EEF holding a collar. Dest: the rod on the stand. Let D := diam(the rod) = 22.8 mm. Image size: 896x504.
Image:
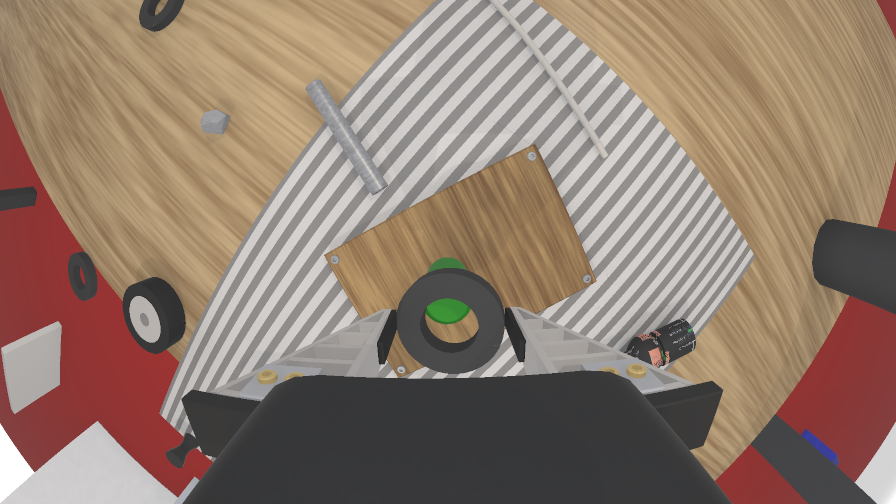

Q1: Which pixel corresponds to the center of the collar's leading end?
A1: [452, 317]

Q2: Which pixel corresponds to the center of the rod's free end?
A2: [446, 302]

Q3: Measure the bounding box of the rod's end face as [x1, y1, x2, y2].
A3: [425, 281, 468, 321]

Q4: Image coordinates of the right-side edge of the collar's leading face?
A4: [504, 321]

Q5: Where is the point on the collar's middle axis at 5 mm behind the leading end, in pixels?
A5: [450, 322]

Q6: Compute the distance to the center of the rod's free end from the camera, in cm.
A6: 15.8 cm

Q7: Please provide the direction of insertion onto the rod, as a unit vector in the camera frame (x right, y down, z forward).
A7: [0.01, -0.19, 0.98]

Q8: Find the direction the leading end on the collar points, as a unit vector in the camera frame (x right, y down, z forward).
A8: [0.17, -0.20, 0.97]

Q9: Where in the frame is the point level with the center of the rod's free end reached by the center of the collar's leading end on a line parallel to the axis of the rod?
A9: [452, 314]

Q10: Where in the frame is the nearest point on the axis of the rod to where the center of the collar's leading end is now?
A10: [446, 304]

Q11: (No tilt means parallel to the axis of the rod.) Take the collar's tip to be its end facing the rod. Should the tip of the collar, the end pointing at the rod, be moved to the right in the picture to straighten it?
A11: No

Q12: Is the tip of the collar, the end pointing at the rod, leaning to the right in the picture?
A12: Yes

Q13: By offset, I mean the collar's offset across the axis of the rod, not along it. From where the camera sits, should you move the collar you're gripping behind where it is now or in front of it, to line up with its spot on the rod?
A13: In front

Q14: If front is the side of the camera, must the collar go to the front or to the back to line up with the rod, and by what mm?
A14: To the front, 6 mm.
